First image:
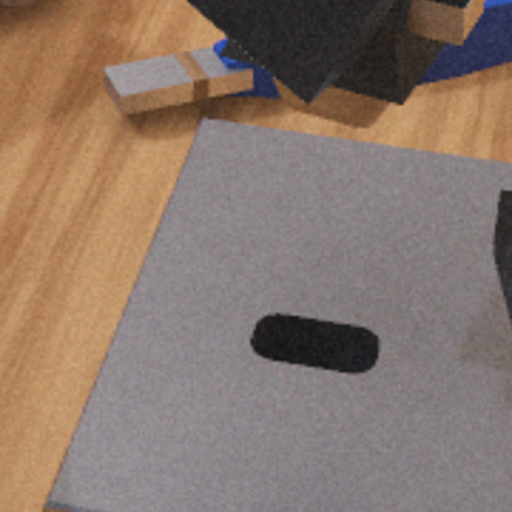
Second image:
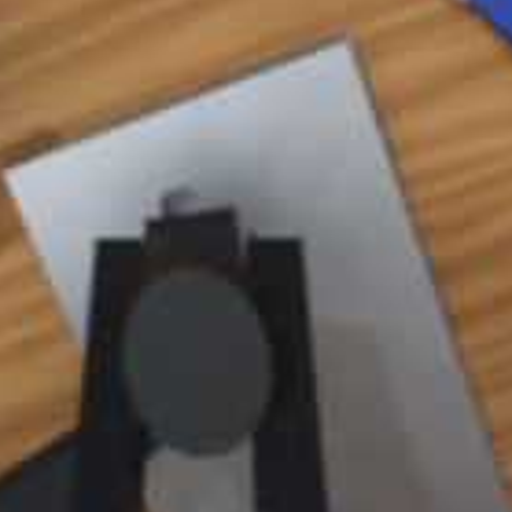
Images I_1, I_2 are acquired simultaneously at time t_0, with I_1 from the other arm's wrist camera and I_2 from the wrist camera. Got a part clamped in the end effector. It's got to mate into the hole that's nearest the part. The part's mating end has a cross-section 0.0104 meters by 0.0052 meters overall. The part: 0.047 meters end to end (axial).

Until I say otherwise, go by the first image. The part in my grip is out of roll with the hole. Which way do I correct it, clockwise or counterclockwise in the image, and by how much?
Counterclockwise, by 13°.
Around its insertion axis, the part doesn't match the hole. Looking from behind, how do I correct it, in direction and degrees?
Counter-clockwise by 13°
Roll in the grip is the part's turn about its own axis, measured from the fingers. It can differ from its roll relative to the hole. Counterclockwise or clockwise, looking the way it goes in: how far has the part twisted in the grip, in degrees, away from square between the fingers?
counterclockwise, 8 degrees
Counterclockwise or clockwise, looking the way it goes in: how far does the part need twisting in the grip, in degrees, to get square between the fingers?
clockwise, 8 degrees
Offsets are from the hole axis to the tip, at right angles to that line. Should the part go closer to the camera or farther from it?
Closer
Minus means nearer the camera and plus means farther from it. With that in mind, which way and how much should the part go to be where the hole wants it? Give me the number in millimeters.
-1.7 mm
